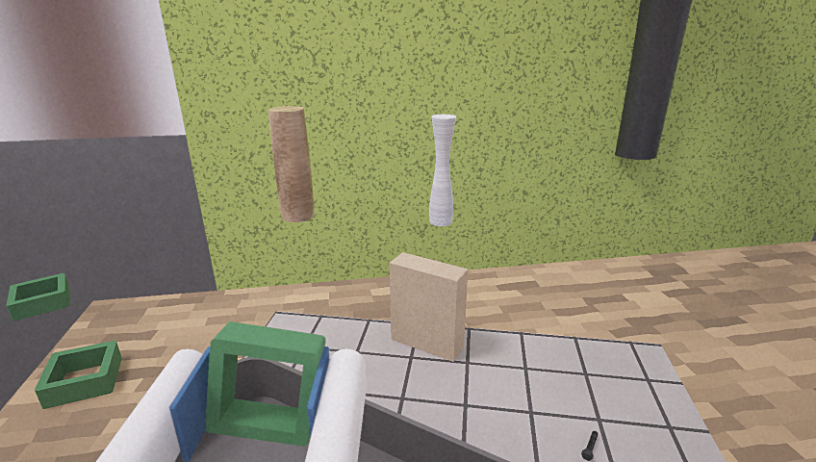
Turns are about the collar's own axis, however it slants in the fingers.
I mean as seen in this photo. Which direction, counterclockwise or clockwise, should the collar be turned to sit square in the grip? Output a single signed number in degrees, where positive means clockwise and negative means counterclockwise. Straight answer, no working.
-9
